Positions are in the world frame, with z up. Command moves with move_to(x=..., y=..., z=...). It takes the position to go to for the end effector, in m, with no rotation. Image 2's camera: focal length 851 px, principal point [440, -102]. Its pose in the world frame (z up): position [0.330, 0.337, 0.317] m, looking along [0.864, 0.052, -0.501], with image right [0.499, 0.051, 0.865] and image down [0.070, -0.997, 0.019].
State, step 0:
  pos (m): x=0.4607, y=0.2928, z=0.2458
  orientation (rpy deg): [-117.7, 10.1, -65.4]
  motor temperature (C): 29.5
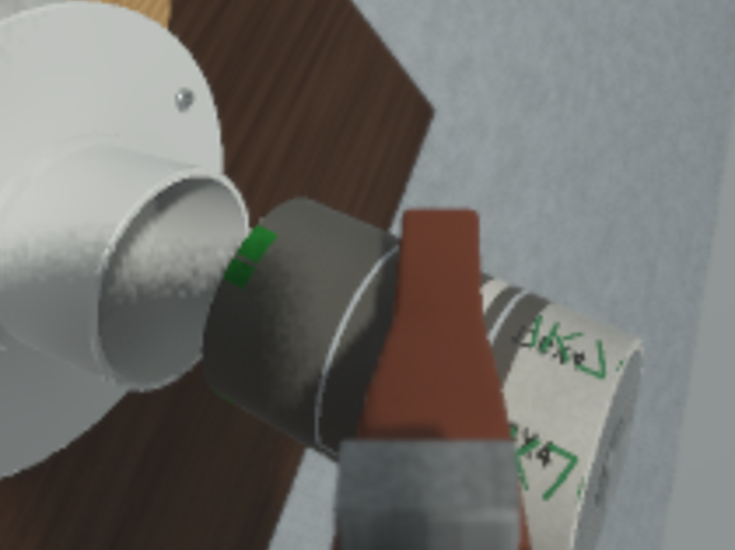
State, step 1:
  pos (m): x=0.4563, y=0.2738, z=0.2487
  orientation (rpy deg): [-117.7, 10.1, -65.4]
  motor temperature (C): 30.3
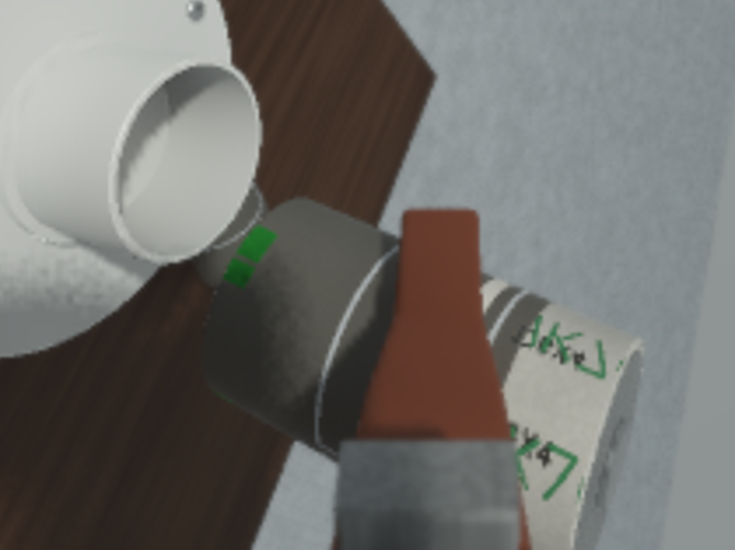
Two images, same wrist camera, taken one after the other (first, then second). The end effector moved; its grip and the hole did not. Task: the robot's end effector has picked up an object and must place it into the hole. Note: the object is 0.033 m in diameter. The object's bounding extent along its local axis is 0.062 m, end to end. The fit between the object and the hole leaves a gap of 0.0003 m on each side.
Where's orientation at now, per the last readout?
[-117.7, 10.1, -65.4]
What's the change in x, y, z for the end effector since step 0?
x=-0.0044, y=-0.0190, z=0.0029
